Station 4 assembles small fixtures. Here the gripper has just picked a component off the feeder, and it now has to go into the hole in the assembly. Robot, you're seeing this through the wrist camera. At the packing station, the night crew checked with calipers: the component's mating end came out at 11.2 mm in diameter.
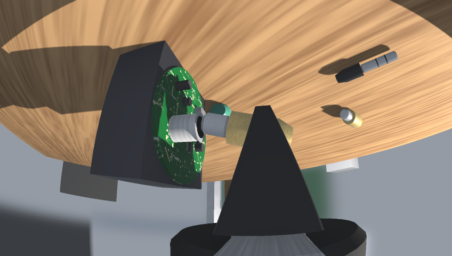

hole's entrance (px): (200, 126)
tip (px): (203, 122)
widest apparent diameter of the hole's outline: 23 px
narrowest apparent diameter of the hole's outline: 7 px
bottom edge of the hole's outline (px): (201, 138)
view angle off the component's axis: 71 deg
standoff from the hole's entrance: 2.0 mm
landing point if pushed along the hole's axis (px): (199, 123)

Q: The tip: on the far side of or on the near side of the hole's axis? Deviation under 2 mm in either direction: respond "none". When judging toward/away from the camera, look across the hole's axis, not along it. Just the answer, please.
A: none

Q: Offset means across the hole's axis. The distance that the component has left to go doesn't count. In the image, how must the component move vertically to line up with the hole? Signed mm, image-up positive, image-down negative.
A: -2.0 mm

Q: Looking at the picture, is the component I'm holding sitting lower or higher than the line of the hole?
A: higher

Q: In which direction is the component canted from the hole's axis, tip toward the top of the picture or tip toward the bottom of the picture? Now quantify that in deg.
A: up, 14 deg

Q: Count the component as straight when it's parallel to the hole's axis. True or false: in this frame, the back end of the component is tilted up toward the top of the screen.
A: False
